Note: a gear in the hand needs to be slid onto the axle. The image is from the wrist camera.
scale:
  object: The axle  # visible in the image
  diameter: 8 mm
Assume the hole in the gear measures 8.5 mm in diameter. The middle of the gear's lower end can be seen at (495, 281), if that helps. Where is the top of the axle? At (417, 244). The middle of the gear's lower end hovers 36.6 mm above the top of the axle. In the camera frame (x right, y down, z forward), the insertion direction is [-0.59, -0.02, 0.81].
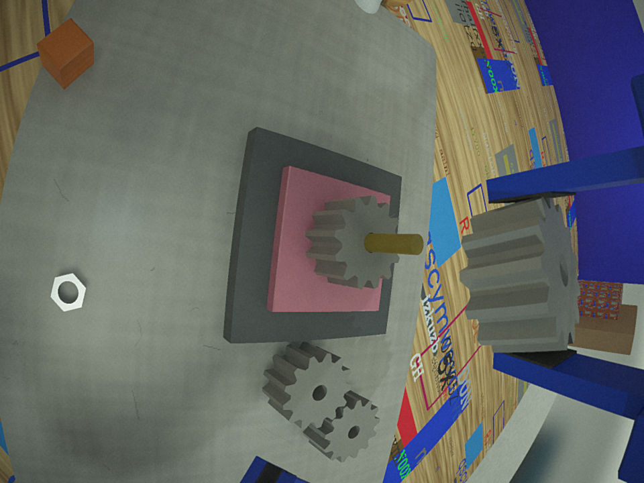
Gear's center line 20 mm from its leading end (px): (560, 270)
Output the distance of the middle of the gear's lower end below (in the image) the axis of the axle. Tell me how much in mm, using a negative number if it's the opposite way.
10.0
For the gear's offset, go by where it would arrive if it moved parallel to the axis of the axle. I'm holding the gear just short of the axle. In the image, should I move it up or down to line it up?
up
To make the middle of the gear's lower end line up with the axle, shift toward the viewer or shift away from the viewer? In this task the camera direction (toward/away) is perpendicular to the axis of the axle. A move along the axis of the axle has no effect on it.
Away
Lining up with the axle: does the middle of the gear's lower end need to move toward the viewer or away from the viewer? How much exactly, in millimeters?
Away, 8.6 mm
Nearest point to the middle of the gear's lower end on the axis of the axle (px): (508, 248)
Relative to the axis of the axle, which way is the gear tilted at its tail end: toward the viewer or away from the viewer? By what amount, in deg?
Toward, 1.9 deg
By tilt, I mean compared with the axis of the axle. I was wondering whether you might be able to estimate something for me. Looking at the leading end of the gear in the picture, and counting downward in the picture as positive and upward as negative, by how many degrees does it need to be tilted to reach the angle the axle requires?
-12.6°
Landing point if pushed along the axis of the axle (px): (400, 271)
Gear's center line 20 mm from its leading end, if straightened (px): (561, 287)
